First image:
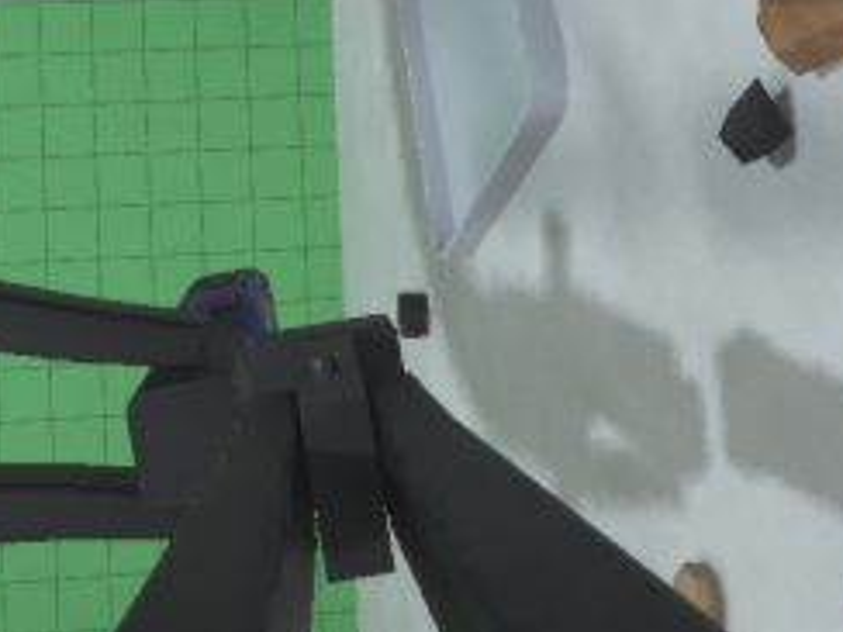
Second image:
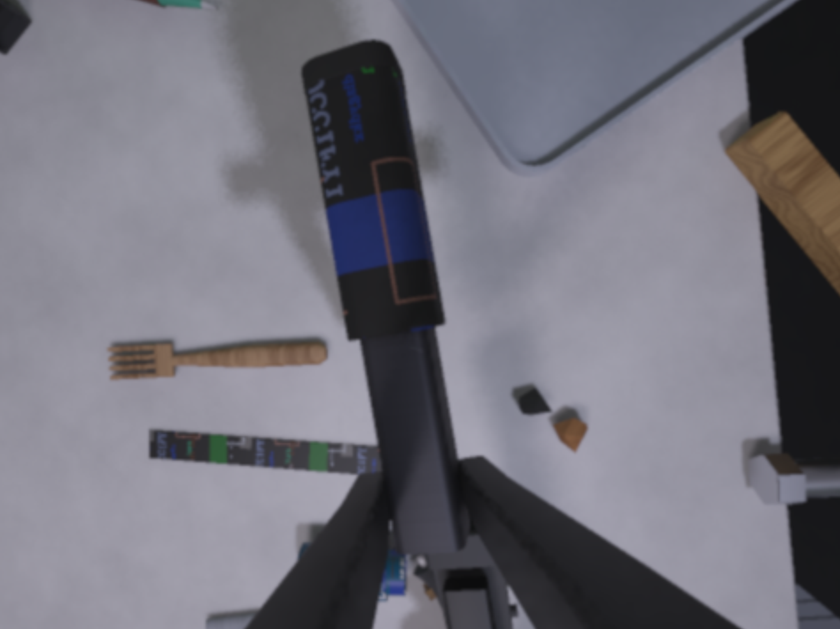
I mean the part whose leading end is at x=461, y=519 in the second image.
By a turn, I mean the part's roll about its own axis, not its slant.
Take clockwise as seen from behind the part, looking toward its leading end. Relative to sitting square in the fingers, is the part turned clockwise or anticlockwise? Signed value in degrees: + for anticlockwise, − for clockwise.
0
